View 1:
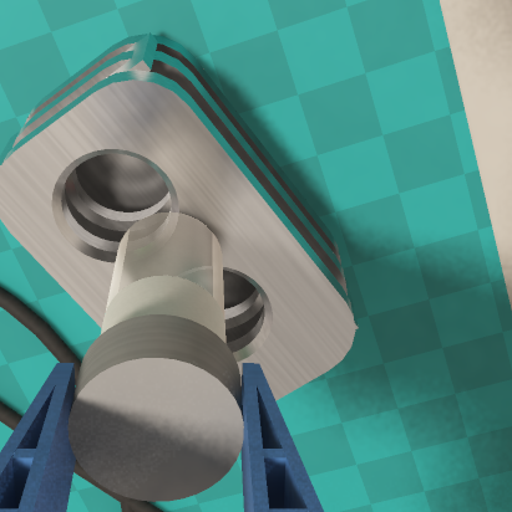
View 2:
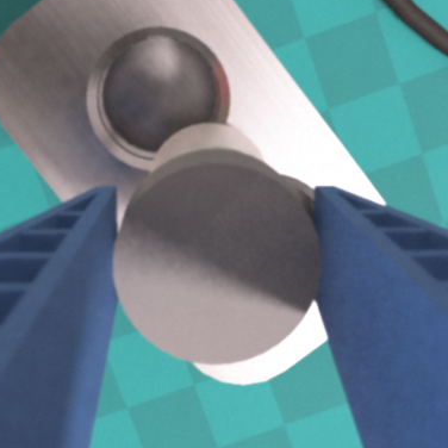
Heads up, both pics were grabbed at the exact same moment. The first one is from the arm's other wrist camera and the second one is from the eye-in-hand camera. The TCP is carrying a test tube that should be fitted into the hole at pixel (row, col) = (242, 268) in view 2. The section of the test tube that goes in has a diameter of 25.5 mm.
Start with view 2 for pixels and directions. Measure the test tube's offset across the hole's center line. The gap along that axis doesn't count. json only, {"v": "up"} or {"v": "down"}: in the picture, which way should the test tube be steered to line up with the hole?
{"v": "down"}
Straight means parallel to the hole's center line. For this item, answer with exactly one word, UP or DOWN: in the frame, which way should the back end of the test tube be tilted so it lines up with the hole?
UP
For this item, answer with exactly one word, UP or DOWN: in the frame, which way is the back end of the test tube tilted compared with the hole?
DOWN
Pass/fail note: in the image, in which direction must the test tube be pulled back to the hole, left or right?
Right
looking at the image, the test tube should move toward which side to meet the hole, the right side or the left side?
the right side
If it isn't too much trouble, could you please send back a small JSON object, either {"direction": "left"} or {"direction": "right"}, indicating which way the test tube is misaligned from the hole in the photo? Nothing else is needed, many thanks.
{"direction": "left"}
